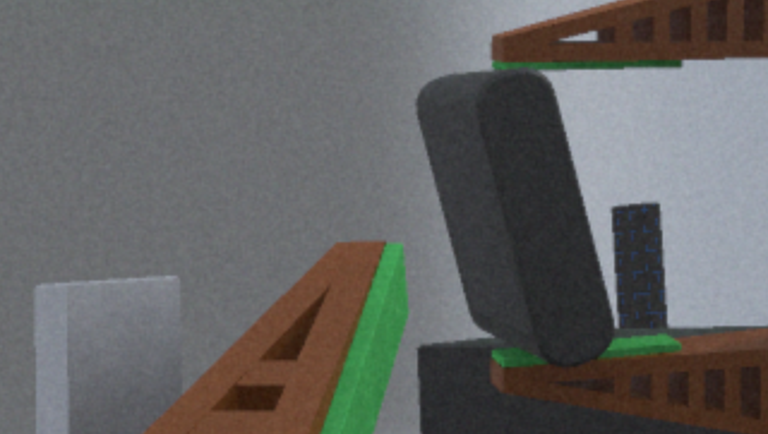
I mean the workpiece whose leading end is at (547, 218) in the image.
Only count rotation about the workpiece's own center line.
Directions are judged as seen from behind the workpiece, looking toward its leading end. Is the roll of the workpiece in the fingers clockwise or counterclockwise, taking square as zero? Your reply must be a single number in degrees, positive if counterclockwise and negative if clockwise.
-14
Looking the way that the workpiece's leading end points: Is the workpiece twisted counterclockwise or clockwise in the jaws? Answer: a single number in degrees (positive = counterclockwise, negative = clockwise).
-14
